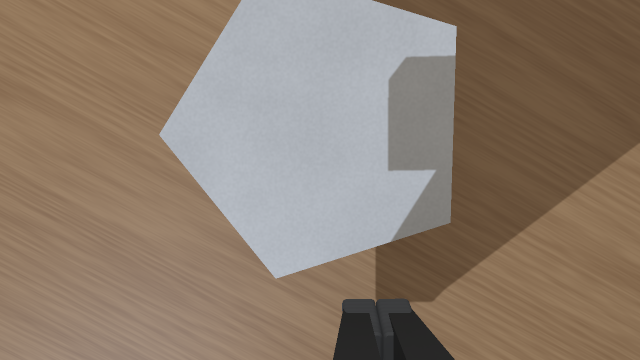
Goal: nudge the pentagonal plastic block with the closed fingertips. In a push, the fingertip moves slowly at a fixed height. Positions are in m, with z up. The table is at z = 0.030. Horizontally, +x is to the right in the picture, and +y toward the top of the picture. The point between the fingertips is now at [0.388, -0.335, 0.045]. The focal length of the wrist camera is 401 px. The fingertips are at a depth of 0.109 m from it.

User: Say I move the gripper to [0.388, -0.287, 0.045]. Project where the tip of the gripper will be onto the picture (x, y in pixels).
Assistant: [380, 157]

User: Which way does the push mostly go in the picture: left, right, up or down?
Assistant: up

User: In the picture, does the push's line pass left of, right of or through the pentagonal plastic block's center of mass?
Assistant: Right of it

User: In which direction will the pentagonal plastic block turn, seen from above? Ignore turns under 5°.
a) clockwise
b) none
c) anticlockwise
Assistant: c

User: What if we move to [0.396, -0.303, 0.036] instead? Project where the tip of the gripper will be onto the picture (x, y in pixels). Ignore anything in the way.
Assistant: [404, 212]
